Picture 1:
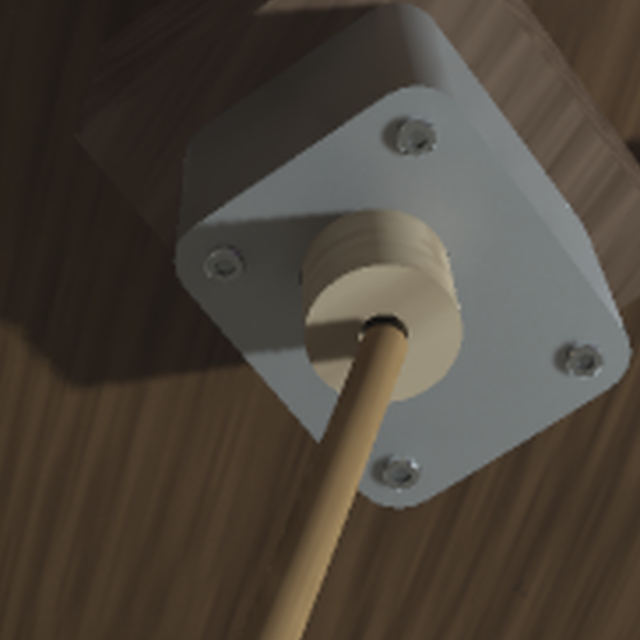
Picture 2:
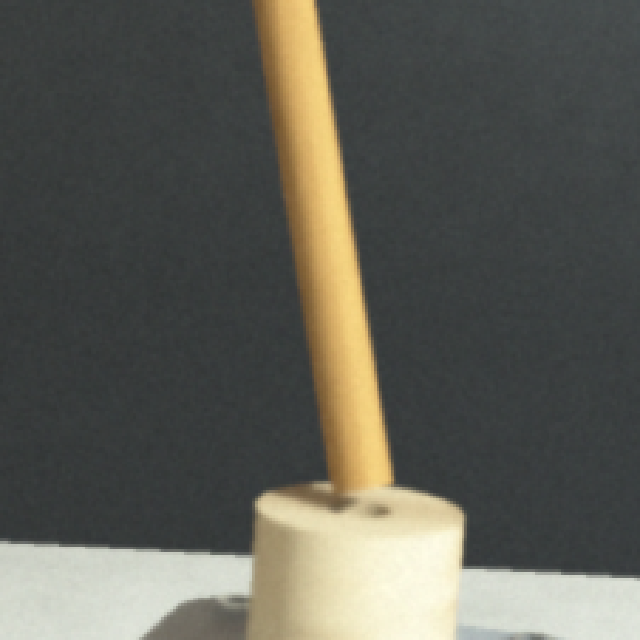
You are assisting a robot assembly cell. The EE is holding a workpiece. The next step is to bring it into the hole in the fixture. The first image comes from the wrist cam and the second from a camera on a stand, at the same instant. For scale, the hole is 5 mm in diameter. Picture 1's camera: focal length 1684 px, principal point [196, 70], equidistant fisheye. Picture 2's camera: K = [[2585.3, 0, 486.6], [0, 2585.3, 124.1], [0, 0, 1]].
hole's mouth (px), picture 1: [383, 335]
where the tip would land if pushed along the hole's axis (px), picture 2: [360, 509]
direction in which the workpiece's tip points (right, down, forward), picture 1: [0.30, -0.41, 0.86]
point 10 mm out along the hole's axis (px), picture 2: [369, 384]
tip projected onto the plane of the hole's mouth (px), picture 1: [384, 335]
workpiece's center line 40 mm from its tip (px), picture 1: [282, 605]
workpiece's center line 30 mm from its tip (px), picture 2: [301, 110]
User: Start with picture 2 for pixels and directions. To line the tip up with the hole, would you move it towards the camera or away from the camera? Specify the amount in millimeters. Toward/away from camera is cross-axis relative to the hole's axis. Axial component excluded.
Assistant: 0.0 mm
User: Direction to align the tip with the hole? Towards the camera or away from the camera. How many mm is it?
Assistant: 0.0 mm
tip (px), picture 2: [362, 487]
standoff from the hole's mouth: 1.8 mm
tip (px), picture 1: [385, 344]
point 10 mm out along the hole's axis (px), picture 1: [389, 385]
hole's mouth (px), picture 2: [360, 509]
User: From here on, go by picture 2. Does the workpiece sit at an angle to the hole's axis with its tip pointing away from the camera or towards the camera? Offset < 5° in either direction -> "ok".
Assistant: towards
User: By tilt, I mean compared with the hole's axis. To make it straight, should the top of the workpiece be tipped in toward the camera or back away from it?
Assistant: It should be tipped 9 degrees in toward the camera.
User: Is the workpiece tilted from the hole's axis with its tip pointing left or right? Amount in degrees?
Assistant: right, 14°
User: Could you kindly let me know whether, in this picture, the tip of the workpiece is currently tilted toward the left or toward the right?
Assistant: The tip is tilted toward the right.
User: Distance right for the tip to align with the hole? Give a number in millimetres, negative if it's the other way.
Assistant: 0.0
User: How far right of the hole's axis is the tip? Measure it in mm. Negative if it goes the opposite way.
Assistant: 0.0
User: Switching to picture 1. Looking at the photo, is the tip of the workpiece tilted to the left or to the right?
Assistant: To the right.
